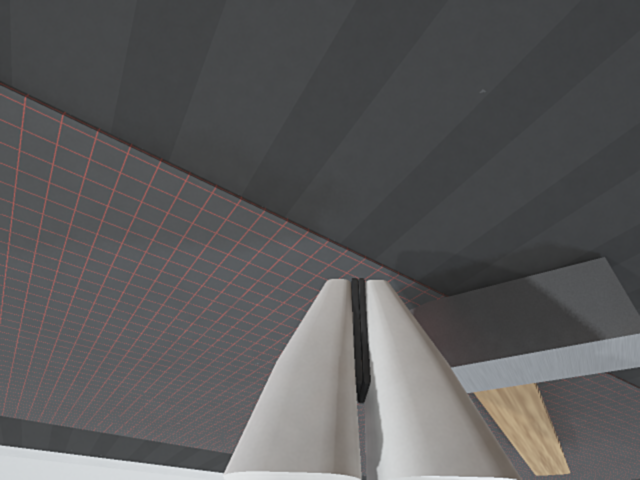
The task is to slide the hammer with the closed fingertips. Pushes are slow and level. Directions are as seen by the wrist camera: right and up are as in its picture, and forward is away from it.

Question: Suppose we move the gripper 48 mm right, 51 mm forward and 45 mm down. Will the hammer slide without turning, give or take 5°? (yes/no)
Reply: no
